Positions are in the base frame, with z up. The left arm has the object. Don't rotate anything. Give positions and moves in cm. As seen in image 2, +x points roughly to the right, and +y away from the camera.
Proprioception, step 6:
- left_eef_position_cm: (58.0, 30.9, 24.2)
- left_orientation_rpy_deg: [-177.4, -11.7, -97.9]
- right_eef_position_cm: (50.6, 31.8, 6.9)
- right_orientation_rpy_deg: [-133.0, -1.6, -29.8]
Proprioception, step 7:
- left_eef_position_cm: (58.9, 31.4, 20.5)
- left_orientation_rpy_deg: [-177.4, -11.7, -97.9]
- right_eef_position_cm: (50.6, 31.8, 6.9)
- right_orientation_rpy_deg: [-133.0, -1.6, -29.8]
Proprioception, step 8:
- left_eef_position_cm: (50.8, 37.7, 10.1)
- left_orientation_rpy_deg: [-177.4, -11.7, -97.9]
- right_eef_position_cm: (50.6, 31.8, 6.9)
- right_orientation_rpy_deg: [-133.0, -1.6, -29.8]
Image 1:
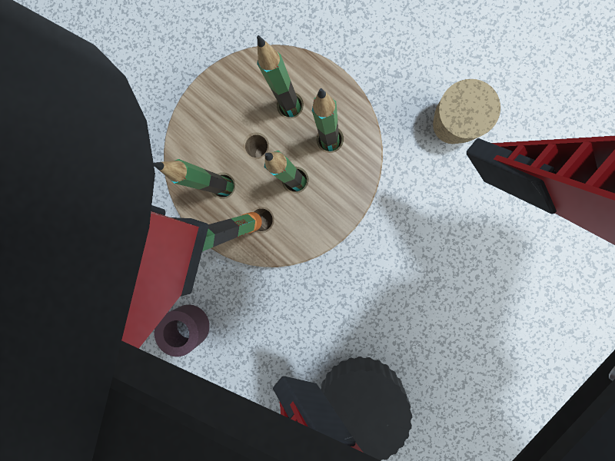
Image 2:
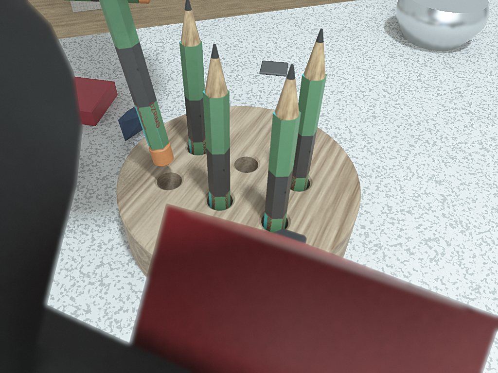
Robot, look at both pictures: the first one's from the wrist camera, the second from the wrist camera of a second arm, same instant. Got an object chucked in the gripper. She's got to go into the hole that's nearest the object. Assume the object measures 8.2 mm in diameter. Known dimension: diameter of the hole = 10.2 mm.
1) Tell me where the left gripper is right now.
(50.8, 37.7, 10.1)
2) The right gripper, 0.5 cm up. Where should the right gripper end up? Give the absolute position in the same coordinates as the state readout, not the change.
(50.6, 31.8, 7.4)
